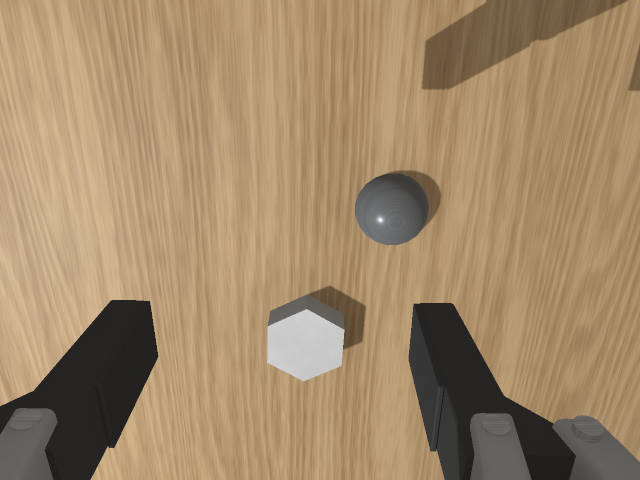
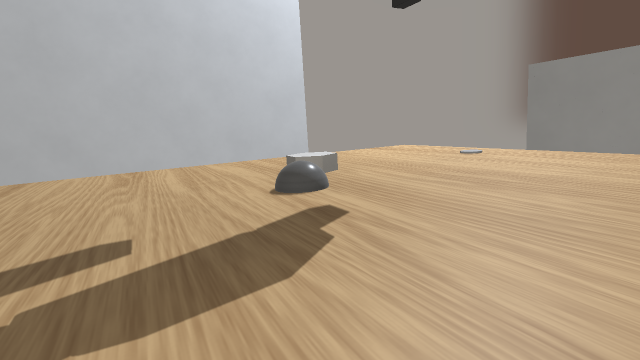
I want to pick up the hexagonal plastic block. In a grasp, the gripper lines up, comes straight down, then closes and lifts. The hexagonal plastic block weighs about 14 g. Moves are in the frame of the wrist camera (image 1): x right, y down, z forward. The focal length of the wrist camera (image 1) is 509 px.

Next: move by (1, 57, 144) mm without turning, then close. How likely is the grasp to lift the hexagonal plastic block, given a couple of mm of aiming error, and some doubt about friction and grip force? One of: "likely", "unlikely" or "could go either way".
unlikely

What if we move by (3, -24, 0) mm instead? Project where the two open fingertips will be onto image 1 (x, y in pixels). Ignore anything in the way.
(165, 232) and (421, 234)

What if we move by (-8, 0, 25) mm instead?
(155, 314) and (370, 316)
